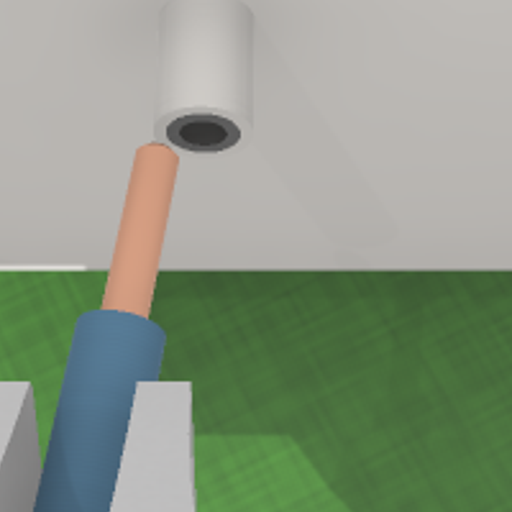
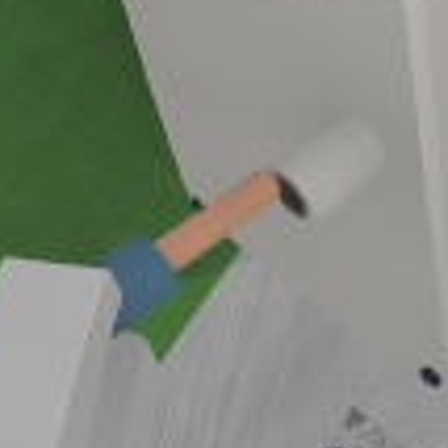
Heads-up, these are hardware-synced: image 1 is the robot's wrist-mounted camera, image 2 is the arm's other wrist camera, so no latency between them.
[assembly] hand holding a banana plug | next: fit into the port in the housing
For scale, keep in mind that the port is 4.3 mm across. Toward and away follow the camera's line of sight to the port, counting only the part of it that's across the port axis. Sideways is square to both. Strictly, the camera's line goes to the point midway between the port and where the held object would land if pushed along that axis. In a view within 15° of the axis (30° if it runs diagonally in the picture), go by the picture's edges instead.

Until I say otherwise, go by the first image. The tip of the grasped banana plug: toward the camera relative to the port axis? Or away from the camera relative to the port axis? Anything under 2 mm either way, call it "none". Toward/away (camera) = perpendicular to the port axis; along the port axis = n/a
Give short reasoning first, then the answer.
The first image: tip at (158, 151), port at (203, 133)
The second image: tip at (271, 181), port at (288, 196)
Let g be the gap along the axis, d the offset away from the first image's camera, and s the offset to the right in the first image
s ≈ -4.0 mm
In the first image it looks 1.8 mm out along the axis: 0.86 g + 0.51 d + 0.01 s = 1.8
In the second image it looks -2.7 mm across the axis (down is positive): -0.85 d + 0.53 s = -2.7
Solving: g = 1.7 mm, d = 0.7 mm
So: none

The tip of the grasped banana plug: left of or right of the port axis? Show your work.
Tip at (158, 151), port at (203, 133)
Gap along the axis ≈ 1.7 mm
Pushed straight in, it lands at (159, 134)
Its miss has a component of 43.9 px left
Scale that way ≈ 11.08 px/mm
Offset = 43.9 / 11.08 = 4.0 mm
So: Left

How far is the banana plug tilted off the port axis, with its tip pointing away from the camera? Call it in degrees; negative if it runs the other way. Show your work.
If it were straight, the banana plug would be seen about 60° from end-on
It's seen about 57° from end-on
Its back end leans 60 - 57 = 3° toward the camera, so its tip points away from the camera
So: 3

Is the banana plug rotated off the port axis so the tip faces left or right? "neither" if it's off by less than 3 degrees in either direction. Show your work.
Tip at (158, 151)
30 mm back along its center line: (92, 467)
If it were straight, that would be at (142, 477)
The difference has a component of 49.7 px left
At about 12.73 px/mm, that's 49.7 / 12.73 = 3.9 mm
Its back end leans asin(3.9 / 30) = 7° that way, so its tip points right
So: Right
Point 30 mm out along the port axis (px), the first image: (193, 456)
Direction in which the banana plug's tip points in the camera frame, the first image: [0.12, -0.87, 0.48]
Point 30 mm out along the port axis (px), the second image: (95, 345)
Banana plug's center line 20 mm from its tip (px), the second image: (141, 273)
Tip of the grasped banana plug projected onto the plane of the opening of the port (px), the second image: (281, 173)

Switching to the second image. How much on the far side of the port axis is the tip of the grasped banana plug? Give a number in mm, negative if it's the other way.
-3.0

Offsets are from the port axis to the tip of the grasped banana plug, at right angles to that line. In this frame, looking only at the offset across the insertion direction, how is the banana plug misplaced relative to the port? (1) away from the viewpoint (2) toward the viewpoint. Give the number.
2
